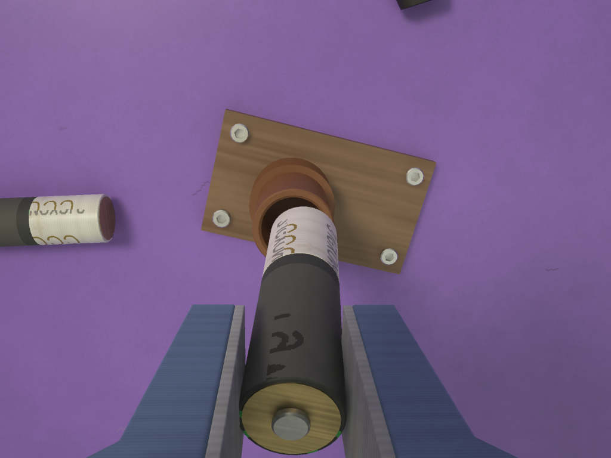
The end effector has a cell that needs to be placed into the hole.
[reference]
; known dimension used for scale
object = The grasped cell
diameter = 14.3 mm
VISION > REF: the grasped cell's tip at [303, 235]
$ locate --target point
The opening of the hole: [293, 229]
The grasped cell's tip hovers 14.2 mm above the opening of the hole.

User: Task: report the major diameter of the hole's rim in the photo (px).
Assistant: 65

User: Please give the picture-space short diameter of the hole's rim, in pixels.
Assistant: 61

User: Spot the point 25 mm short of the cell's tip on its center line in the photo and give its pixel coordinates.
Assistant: [299, 304]

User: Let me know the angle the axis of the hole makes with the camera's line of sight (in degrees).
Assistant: 18

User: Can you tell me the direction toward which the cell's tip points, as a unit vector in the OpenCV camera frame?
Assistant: [0.03, -0.46, 0.89]

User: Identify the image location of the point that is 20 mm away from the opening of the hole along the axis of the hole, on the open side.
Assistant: [295, 259]

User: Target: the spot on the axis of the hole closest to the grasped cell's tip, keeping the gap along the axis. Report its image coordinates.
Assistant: [294, 249]

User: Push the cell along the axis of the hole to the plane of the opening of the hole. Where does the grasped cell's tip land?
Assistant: [301, 216]

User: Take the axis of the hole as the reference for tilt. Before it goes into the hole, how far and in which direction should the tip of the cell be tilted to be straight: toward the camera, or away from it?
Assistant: 10° away from the camera

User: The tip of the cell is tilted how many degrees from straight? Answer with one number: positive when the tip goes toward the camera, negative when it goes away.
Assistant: +10°

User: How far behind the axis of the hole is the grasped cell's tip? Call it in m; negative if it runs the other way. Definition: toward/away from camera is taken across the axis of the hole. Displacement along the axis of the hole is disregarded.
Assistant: -0.003

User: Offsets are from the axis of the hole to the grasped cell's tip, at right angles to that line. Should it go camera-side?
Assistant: No.

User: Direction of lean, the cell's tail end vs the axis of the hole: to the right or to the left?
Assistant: left
